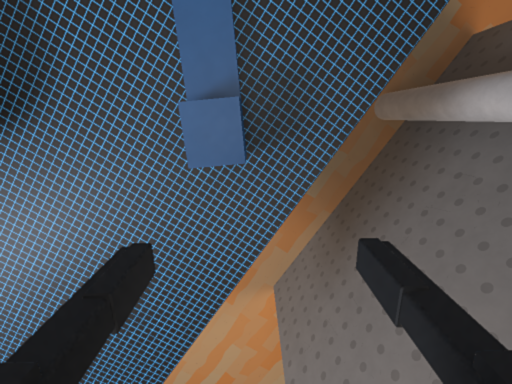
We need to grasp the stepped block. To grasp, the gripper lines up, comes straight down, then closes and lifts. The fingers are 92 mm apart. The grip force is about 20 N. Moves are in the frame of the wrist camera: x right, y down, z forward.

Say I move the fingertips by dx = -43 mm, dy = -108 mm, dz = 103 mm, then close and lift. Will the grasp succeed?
No

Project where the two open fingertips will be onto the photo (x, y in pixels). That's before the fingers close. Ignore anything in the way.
(151, 100) and (259, 98)

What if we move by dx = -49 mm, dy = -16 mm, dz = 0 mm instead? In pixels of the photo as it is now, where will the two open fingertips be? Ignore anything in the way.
(47, 224) and (250, 219)

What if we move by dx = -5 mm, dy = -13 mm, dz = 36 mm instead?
(170, 221) and (325, 217)
